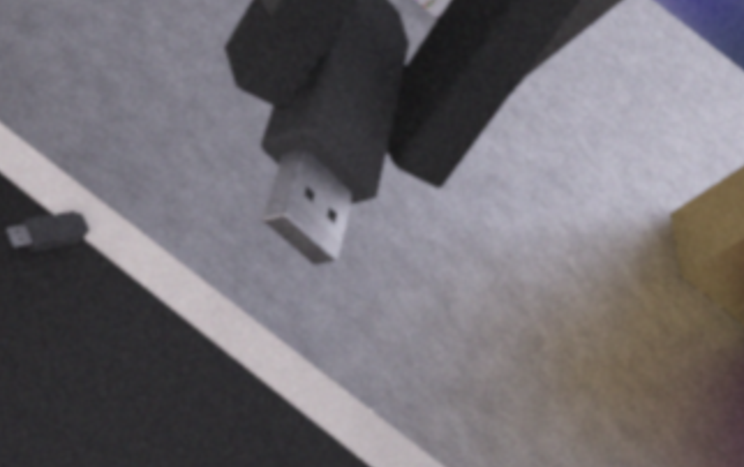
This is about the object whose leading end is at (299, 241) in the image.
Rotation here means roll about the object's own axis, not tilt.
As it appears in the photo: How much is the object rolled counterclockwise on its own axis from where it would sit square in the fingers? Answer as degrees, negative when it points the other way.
-18
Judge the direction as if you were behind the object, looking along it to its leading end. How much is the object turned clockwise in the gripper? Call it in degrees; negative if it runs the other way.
-18
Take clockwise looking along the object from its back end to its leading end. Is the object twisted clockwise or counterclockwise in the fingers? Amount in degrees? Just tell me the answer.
counterclockwise, 18°
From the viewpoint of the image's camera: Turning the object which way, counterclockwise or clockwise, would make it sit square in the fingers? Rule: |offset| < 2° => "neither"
counterclockwise
